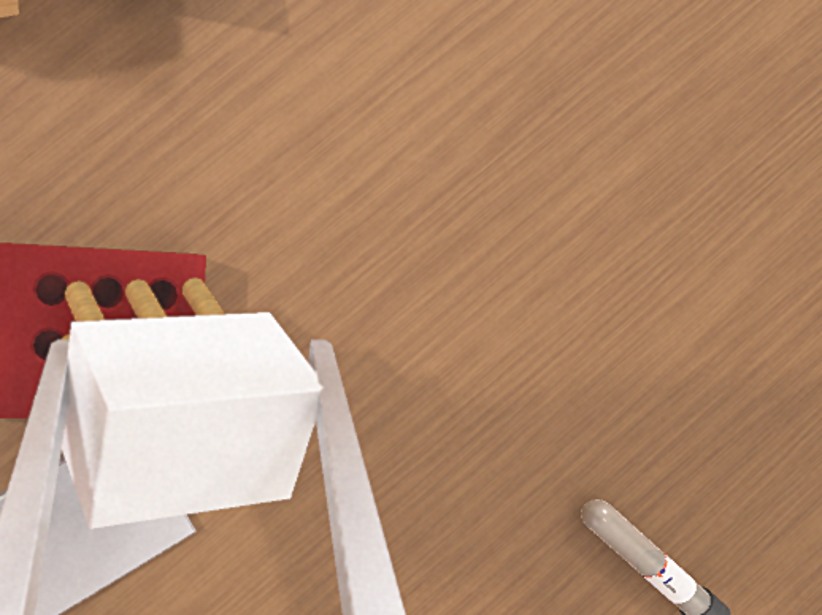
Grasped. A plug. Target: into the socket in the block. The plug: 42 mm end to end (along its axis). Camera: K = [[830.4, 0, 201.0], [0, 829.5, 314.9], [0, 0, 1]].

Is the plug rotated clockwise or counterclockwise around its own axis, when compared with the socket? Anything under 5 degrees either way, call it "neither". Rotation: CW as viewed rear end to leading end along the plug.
neither
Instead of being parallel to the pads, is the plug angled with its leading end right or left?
Left
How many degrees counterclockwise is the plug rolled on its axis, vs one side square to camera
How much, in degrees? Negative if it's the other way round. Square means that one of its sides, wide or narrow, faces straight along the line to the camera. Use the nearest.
-31
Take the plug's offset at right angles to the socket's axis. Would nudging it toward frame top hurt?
Yes
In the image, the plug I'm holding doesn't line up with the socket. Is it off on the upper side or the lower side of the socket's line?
upper
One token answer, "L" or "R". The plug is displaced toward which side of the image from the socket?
R
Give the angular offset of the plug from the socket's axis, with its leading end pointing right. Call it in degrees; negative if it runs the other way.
-11
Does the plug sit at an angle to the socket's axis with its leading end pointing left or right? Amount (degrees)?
Left, 11 degrees
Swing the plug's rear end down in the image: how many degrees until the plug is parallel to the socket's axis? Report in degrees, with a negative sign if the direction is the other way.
-28
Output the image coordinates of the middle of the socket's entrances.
[106, 320]
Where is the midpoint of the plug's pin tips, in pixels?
[132, 315]
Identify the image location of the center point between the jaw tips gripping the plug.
[191, 350]
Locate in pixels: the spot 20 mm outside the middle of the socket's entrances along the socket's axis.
[115, 330]
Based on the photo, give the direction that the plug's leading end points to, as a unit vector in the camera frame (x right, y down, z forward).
[-0.35, -0.55, 0.76]
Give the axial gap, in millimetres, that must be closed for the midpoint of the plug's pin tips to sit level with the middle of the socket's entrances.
Unclear when looking along the axis: roughly 0 to 18 mm. A side view would settle it.
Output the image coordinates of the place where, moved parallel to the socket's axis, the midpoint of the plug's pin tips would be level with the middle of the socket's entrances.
[124, 309]
